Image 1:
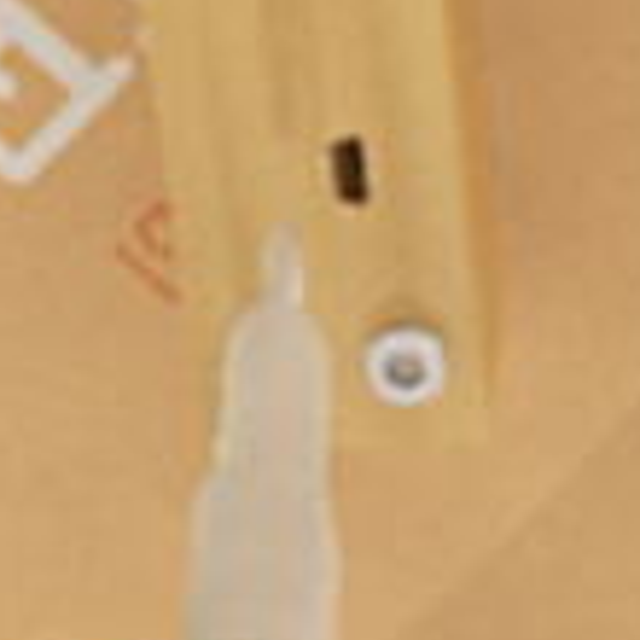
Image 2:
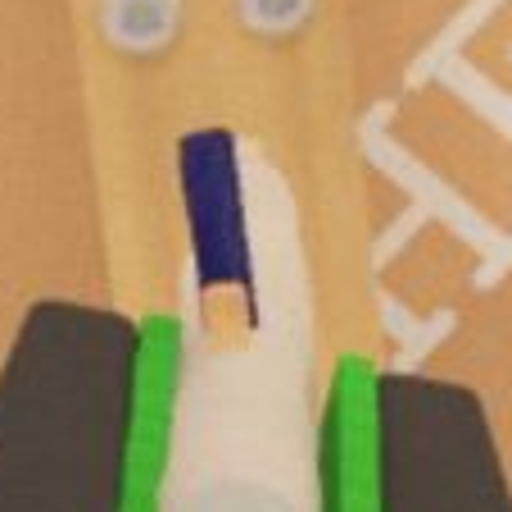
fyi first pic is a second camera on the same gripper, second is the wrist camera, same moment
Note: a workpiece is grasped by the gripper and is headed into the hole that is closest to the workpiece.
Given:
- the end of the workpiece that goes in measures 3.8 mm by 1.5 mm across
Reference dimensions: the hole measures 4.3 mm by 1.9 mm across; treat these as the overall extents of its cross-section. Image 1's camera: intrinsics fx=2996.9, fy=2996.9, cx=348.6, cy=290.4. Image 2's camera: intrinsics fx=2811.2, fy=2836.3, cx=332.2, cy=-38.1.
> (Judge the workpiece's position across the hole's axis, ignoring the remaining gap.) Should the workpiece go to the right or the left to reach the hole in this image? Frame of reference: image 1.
The right

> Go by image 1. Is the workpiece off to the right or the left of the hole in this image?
The left

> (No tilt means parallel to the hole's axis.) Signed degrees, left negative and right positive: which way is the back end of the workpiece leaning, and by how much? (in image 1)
+6.2°

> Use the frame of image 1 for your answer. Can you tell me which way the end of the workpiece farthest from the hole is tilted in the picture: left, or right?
Right

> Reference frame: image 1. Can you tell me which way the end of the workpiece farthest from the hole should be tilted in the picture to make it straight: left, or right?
Left

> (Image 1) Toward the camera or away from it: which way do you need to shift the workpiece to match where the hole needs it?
Toward

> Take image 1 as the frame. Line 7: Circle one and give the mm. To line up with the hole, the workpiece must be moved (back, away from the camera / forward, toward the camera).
Forward, toward the camera, 3.5 mm

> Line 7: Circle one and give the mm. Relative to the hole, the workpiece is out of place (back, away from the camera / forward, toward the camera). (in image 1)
Back, away from the camera, 3.5 mm

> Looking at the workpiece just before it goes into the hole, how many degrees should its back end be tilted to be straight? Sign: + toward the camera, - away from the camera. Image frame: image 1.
+3.4°

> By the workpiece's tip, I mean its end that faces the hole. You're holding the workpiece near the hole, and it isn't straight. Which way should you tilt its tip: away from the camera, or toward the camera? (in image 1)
away
